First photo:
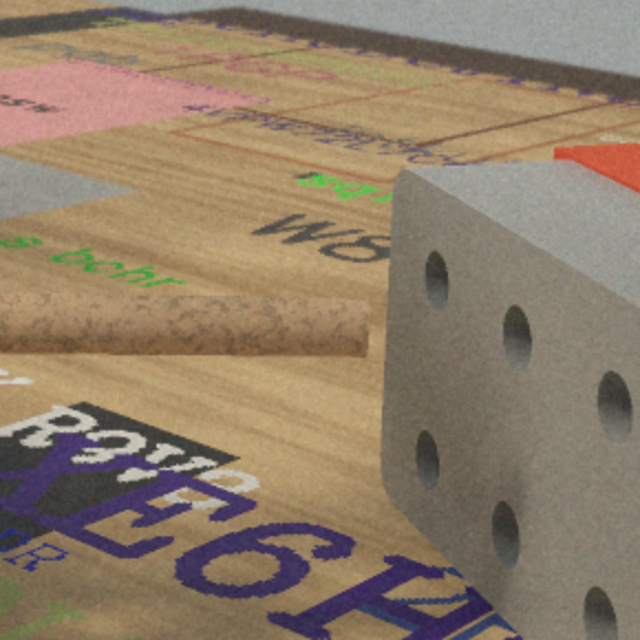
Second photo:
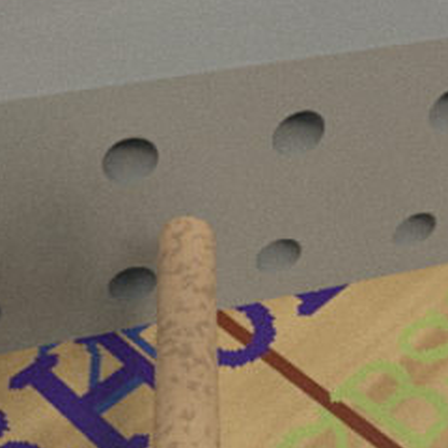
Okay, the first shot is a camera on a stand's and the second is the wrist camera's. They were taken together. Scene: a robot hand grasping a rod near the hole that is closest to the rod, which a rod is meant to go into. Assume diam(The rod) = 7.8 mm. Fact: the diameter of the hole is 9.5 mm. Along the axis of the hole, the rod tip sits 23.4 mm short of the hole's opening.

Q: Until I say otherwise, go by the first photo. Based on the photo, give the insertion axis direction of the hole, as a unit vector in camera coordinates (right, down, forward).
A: [0.88, -0.01, 0.47]

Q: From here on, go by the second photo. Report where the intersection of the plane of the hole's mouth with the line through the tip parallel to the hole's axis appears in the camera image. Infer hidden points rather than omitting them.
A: [143, 136]

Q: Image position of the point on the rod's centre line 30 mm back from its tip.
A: [186, 411]

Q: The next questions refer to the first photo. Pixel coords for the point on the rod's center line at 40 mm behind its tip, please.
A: [55, 323]

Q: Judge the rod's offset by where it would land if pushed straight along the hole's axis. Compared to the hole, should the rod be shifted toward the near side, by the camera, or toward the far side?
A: Toward the far side, 3.6 mm.

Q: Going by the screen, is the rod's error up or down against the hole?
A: The error is up on the screen.

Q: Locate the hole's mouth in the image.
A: [517, 338]

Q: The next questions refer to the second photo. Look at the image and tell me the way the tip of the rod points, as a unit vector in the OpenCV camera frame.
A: [0.00, -0.76, 0.65]

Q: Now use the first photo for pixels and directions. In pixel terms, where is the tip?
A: [366, 327]

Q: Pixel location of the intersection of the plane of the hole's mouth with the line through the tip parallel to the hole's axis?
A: [525, 312]

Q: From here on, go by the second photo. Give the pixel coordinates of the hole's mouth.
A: [130, 161]

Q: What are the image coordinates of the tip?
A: [186, 237]

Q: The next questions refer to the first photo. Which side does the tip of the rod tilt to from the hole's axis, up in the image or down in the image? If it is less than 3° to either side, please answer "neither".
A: Down

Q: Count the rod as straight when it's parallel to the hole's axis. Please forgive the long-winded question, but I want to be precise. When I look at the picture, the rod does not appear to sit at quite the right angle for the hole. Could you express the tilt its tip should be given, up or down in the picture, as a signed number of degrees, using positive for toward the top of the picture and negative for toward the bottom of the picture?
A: +6°

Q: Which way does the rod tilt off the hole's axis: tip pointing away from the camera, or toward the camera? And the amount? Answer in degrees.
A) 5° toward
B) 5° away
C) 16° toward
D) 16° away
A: C

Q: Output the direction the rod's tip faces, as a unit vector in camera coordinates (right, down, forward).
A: [0.98, 0.05, 0.20]

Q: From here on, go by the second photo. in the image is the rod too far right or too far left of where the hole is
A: too far right

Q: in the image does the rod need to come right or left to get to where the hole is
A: left
